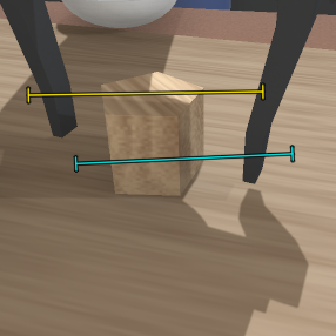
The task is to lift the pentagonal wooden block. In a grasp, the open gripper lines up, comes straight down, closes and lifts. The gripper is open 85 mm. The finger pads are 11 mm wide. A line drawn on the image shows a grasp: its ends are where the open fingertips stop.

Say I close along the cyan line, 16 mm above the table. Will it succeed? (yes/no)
yes
